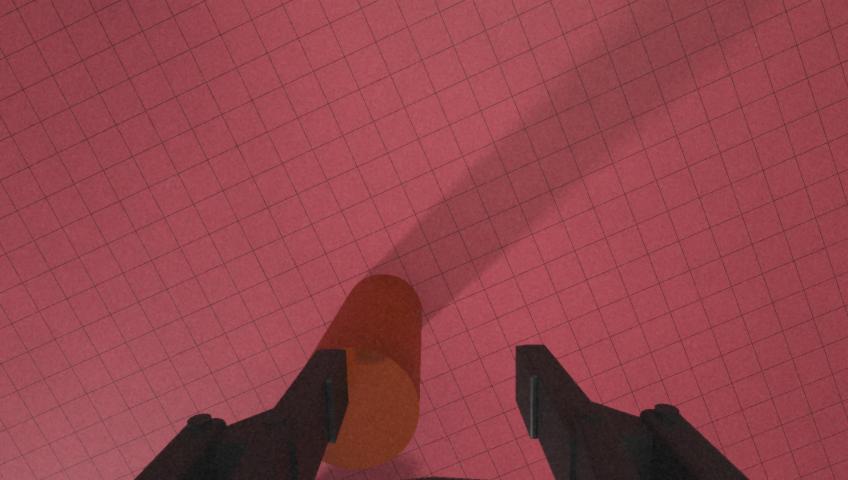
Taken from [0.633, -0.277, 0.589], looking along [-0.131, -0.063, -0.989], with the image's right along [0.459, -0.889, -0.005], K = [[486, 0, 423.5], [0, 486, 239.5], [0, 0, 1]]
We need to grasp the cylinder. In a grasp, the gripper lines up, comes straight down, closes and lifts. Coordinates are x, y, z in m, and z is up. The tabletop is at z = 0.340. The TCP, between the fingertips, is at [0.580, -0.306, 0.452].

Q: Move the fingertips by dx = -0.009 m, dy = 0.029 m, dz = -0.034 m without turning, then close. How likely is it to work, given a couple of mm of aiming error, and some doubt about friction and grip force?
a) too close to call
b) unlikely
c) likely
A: b

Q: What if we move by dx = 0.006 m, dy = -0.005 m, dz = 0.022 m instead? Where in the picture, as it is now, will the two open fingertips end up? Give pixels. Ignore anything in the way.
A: [359, 401] and [557, 397]

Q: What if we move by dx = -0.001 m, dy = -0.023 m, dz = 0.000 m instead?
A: [414, 410] and [580, 407]
